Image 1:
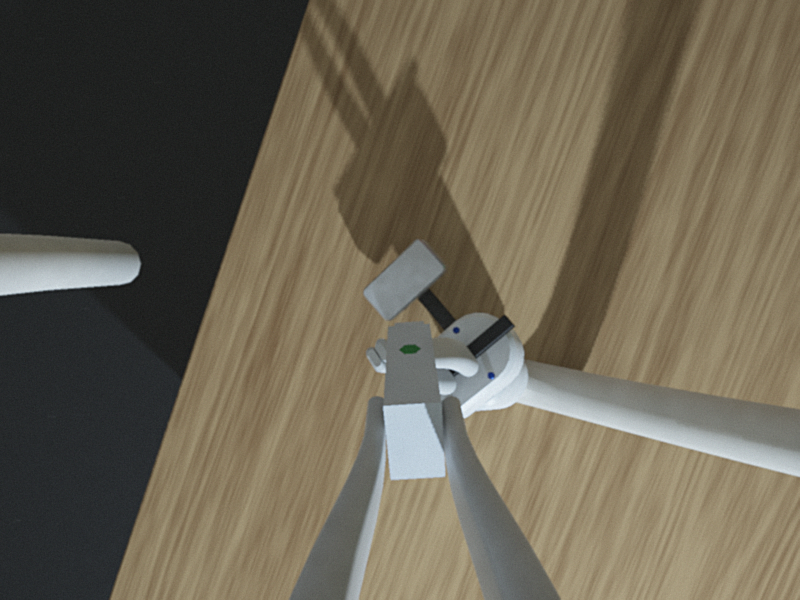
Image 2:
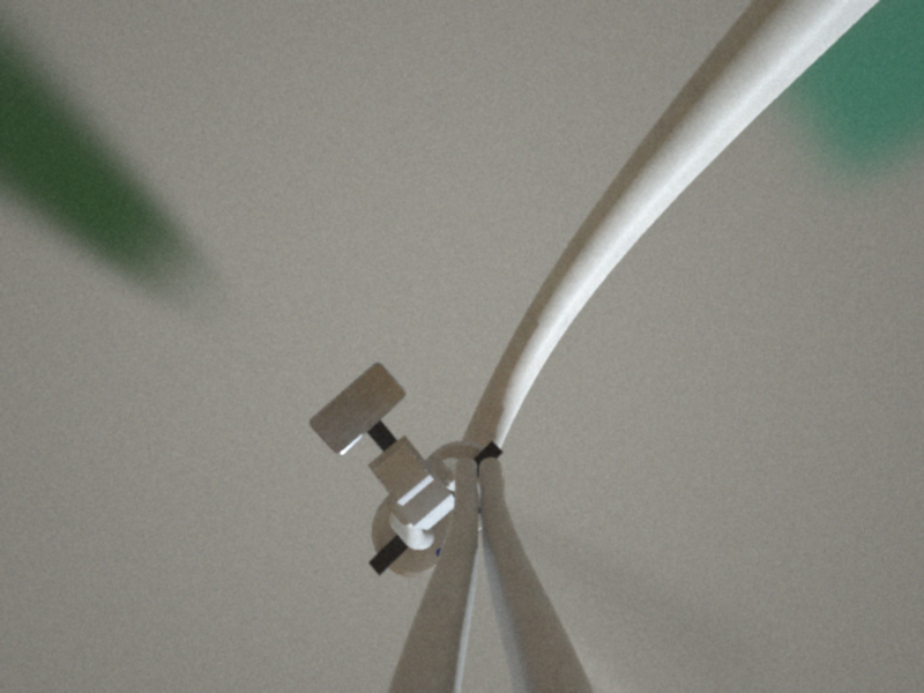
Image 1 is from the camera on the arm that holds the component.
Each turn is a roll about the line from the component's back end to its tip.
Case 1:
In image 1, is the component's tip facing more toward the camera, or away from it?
Away

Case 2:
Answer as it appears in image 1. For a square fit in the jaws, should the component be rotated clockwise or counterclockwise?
Clockwise
